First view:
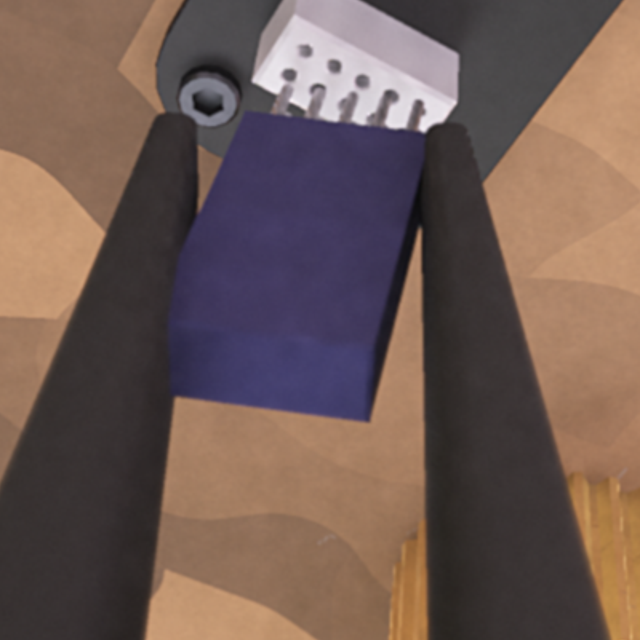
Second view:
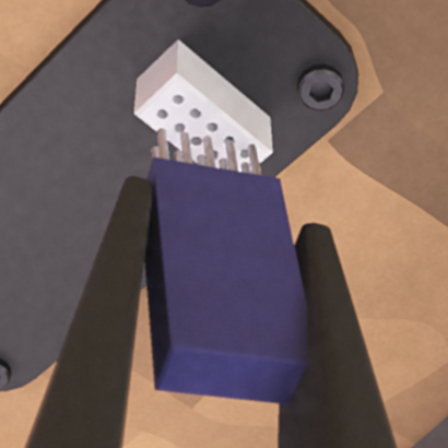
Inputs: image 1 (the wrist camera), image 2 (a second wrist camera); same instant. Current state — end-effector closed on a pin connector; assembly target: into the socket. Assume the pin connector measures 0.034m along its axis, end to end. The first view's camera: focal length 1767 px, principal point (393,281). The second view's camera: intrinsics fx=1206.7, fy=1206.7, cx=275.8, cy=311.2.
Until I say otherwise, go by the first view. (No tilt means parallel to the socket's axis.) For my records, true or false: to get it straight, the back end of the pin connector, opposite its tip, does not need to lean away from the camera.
False
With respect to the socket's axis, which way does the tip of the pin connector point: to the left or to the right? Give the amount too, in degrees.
Right, 6°
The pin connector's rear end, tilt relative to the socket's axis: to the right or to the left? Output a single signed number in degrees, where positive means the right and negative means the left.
-6
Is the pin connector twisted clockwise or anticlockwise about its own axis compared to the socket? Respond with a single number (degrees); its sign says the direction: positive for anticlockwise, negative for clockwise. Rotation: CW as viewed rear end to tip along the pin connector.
28
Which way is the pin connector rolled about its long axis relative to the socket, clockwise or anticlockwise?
Anticlockwise
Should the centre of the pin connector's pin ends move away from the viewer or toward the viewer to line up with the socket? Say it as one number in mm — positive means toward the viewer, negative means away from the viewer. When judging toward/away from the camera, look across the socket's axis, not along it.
0.0
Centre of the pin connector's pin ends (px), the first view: (352,111)
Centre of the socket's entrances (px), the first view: (354,94)
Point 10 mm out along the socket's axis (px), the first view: (345,165)
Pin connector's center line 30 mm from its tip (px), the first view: (273,338)
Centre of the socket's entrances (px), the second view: (204,135)
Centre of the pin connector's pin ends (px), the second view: (204,148)
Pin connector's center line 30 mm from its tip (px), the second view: (232,349)
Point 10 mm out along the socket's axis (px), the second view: (204,187)
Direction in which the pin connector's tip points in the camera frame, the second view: [-0.13, -0.71, 0.69]
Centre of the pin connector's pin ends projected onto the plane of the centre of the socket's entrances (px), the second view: (204,135)
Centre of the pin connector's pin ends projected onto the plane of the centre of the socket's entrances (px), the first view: (354,93)
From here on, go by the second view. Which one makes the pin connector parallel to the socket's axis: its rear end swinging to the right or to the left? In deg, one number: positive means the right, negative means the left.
-5
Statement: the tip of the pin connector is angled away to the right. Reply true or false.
false
